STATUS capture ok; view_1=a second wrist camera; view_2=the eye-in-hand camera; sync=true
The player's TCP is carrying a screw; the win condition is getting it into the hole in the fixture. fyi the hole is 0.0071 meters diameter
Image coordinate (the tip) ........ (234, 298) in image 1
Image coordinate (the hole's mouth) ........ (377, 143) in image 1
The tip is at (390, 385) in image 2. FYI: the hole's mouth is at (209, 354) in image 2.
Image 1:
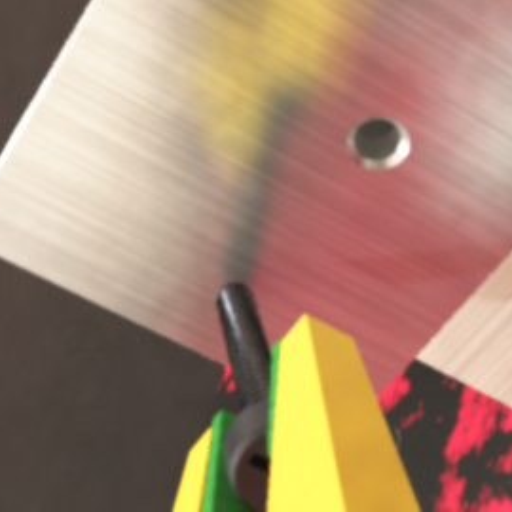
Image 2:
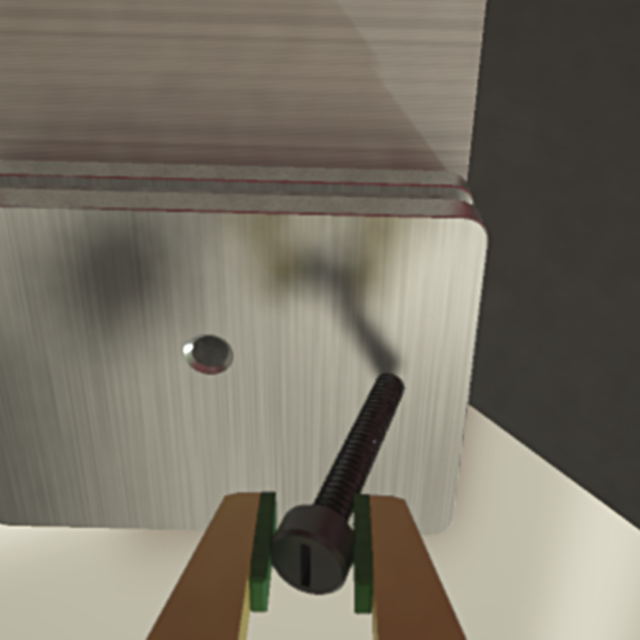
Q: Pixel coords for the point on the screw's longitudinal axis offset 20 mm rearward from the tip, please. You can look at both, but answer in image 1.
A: (251, 362)
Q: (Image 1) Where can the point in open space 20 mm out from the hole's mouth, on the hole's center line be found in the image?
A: (389, 224)
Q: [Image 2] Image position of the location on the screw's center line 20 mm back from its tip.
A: (358, 453)
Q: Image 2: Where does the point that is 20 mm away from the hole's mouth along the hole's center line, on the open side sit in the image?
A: (188, 425)
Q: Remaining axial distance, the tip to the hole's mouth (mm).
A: 2.9 mm
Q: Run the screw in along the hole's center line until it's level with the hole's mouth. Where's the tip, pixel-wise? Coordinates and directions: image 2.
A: (389, 376)
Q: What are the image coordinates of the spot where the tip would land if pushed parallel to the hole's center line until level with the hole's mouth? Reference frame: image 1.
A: (235, 286)
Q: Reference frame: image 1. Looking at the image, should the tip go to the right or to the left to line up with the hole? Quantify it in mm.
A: 21.7 mm right
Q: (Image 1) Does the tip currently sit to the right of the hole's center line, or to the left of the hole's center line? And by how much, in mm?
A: 21.7 mm left
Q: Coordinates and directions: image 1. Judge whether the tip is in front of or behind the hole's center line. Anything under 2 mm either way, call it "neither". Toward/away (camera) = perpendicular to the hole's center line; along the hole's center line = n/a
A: Behind
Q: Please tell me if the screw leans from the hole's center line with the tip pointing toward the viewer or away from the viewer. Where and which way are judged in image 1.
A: Away
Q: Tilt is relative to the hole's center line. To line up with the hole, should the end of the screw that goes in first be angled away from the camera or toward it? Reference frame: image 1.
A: toward
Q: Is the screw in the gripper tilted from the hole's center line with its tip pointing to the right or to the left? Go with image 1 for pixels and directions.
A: Left
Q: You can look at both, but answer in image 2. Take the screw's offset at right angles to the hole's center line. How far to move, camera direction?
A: 1.4 mm toward the camera.
